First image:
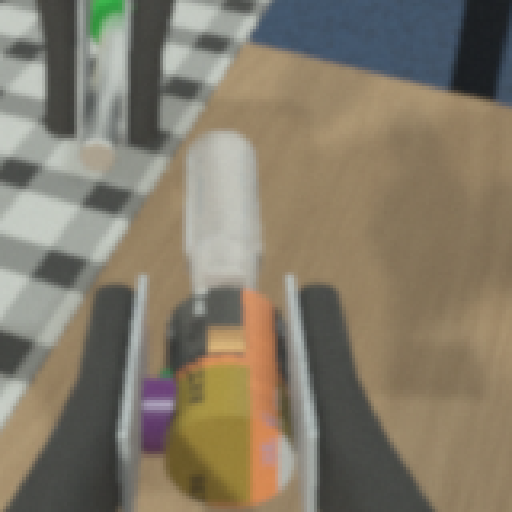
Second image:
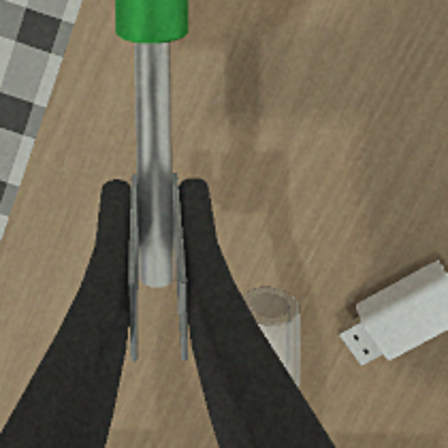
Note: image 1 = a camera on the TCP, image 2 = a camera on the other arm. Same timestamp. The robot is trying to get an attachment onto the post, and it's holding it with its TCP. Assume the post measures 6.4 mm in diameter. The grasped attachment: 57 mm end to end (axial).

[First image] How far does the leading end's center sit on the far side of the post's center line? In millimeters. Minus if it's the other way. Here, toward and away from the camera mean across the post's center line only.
-4
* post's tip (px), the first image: (97, 157)
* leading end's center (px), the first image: (221, 157)
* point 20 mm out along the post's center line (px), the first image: (84, 237)
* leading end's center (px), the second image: (269, 304)
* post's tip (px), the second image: (156, 278)
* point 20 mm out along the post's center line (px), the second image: (158, 379)
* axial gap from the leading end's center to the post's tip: 3 mm
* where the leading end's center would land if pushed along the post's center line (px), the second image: (269, 288)
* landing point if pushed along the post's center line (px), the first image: (220, 146)
